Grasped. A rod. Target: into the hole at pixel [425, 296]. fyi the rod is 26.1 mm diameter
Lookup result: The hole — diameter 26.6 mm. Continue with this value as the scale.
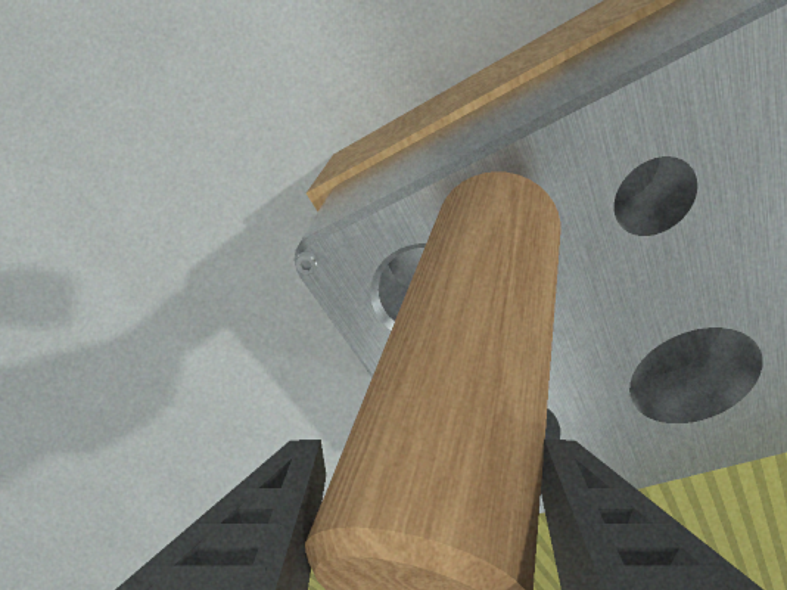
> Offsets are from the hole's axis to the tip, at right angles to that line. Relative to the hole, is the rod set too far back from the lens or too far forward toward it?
Too far forward toward the lens, 24.6 mm.
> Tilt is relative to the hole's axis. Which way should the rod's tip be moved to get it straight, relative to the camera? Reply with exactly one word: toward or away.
away
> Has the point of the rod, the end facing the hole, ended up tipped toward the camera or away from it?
Toward the camera
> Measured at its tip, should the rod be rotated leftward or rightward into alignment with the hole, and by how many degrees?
Leftward, 11°
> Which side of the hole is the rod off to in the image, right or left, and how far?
Right, 18.1 mm
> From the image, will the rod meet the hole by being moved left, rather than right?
Yes
